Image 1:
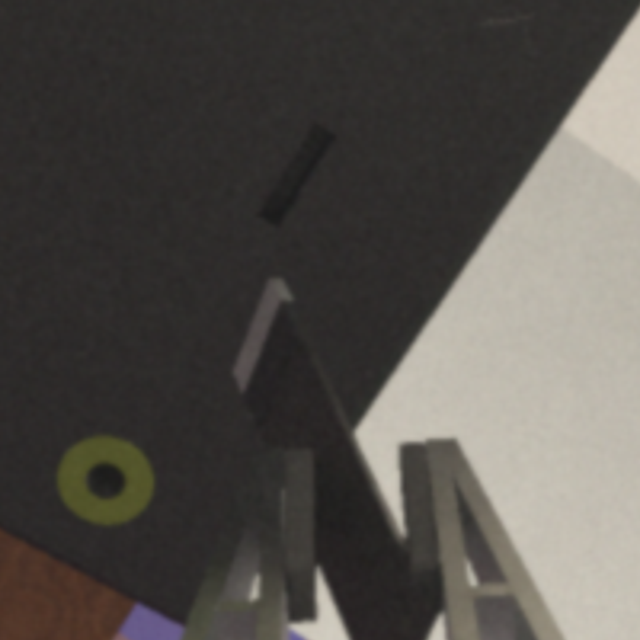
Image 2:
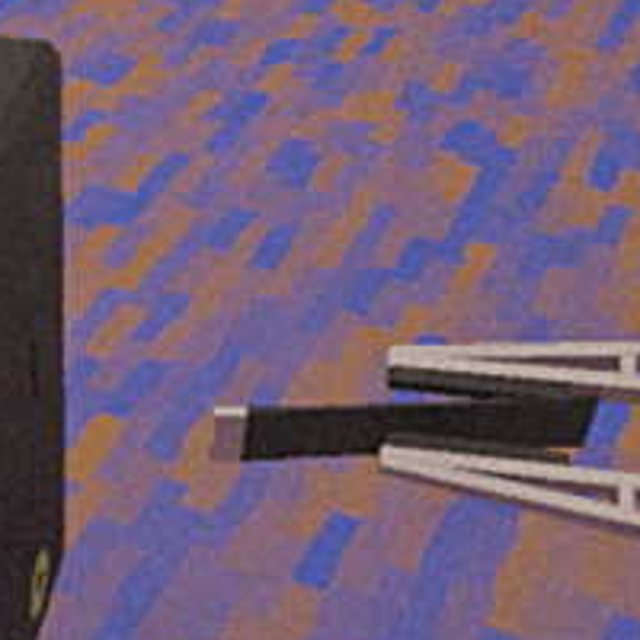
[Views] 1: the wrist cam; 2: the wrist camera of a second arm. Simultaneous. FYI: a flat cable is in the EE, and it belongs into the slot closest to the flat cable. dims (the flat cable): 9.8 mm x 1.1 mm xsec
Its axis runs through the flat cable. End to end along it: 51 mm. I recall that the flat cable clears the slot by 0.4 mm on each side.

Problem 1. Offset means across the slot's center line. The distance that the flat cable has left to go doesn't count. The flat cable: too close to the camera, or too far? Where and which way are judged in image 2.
Too far

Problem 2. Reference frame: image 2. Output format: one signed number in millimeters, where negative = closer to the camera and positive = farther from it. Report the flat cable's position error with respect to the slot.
4.7

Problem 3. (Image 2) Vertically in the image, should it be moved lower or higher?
Higher

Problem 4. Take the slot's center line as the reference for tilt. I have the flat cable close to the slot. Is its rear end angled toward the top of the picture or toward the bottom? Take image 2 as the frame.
Top

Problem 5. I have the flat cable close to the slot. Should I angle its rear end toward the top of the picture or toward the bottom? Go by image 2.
Bottom

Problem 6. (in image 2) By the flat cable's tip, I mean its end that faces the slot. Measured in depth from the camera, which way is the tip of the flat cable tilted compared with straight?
Toward the camera
